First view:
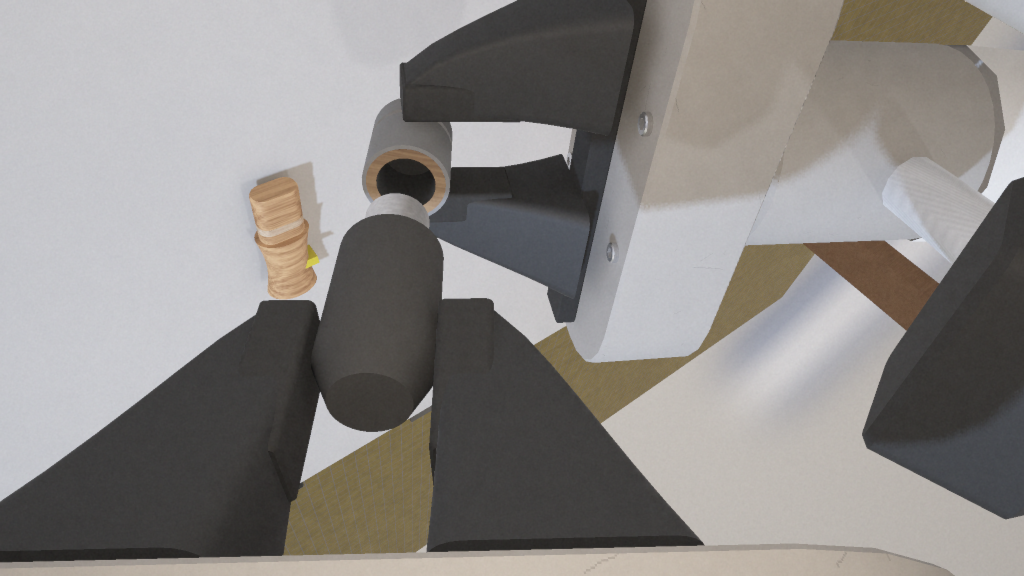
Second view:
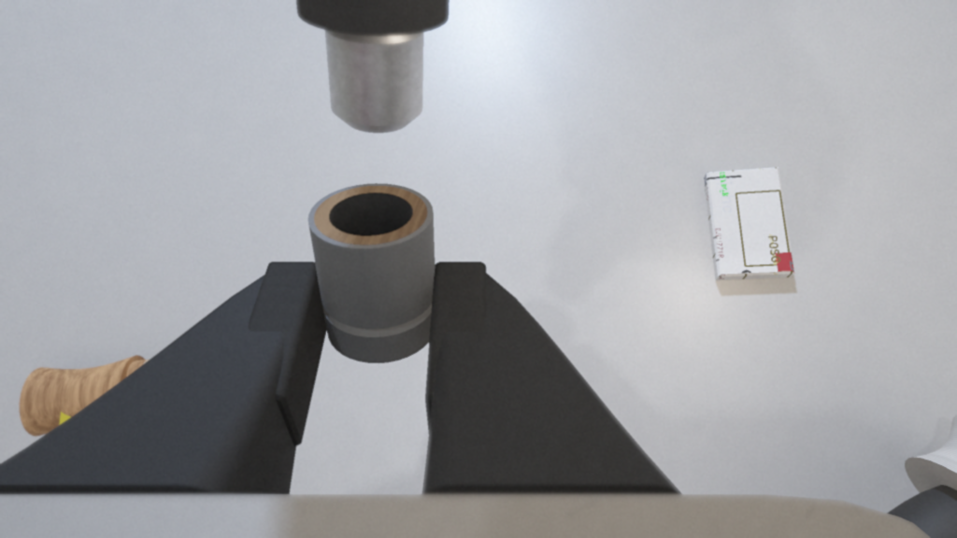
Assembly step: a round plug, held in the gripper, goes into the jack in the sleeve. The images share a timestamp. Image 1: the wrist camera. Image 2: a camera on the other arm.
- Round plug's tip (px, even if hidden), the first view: (398, 216)
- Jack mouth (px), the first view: (406, 184)
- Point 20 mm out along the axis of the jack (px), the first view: (398, 240)
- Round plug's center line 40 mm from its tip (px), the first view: (376, 360)
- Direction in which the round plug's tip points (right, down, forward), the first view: [-0.05, -0.62, 0.79]
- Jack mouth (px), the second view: (371, 213)
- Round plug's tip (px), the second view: (377, 119)
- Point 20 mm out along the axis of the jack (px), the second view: (358, 83)
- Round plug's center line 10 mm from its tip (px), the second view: (375, 45)
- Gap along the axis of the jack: 15 mm
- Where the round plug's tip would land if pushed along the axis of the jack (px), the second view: (385, 212)
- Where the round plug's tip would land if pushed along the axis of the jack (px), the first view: (404, 175)

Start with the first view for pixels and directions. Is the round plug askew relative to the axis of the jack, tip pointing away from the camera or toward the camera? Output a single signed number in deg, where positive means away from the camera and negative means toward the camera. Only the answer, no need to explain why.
3

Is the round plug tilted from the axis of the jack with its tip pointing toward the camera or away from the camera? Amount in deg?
Away, 3°

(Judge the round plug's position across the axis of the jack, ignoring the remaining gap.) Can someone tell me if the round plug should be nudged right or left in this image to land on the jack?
It should be nudged right.

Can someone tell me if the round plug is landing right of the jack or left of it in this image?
It's landing left of it.

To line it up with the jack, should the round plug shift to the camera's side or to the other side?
the other side

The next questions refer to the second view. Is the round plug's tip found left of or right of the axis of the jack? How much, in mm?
Right, 2 mm

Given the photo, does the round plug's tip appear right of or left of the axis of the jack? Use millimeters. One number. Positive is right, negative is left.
2
